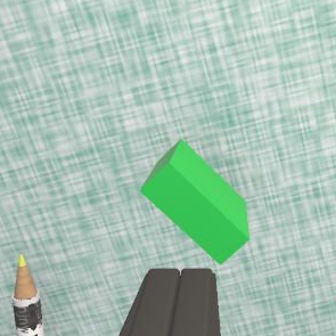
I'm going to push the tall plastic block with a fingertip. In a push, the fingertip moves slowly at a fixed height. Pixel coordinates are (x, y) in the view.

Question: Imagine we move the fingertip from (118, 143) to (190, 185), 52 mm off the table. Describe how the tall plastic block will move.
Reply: It slides, and turns clockwise by about 10° (seen from above).

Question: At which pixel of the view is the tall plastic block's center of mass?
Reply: (199, 196)
